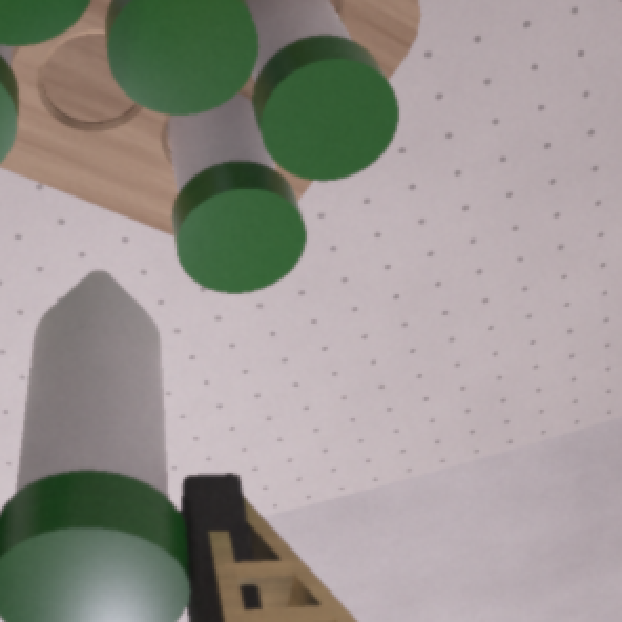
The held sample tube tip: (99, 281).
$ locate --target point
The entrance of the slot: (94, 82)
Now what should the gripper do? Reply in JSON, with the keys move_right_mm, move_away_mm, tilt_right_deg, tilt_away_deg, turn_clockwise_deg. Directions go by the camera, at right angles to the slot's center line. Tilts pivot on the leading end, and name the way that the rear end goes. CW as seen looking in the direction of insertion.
{"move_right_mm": 0.9, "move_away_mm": -10.8, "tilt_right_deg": 2, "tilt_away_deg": 6, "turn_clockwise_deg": 0}

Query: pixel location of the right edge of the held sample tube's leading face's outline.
(113, 281)

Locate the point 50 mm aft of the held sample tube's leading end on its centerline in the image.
(89, 560)

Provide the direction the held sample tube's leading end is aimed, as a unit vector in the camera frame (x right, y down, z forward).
[0.02, -0.60, 0.80]

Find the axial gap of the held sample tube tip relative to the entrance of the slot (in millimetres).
38.3 mm

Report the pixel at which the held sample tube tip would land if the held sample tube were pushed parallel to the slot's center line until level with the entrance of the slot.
(92, 138)

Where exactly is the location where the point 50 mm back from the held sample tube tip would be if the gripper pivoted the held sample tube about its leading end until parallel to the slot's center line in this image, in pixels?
(113, 592)
